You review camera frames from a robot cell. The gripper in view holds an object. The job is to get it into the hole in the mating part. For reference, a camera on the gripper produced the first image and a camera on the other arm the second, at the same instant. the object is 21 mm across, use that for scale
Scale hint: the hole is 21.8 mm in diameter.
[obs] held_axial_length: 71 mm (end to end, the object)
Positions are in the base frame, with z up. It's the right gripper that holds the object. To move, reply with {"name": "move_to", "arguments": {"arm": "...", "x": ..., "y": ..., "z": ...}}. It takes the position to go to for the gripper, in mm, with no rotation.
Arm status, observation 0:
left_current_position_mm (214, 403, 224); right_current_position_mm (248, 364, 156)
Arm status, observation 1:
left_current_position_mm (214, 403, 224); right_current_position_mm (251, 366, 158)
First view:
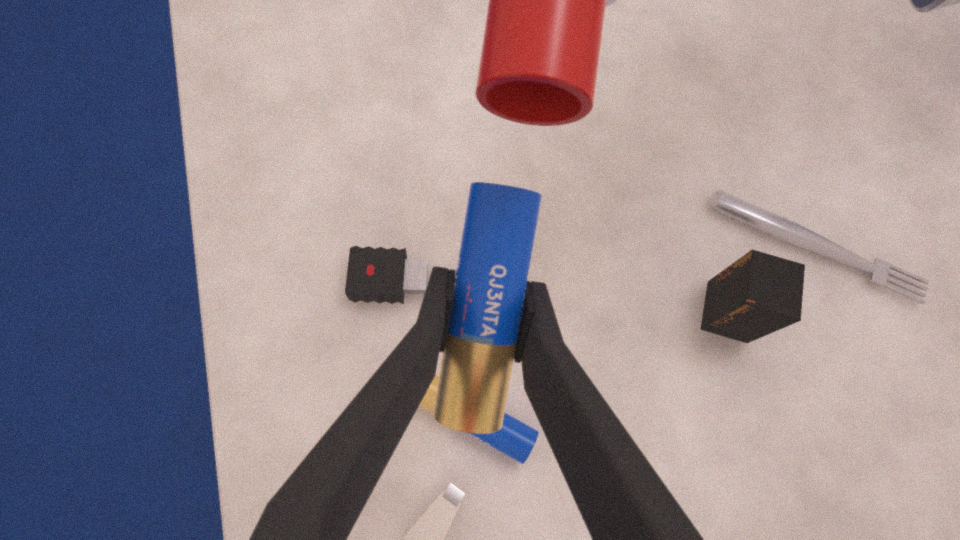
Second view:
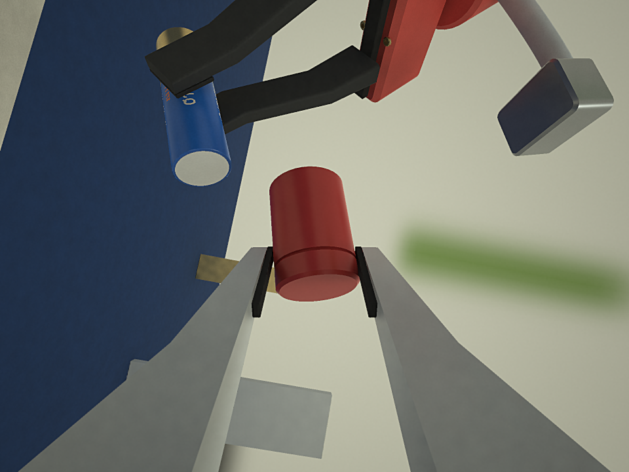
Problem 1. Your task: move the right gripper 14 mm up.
{"name": "move_to", "arguments": {"arm": "right", "x": 251, "y": 366, "z": 172}}
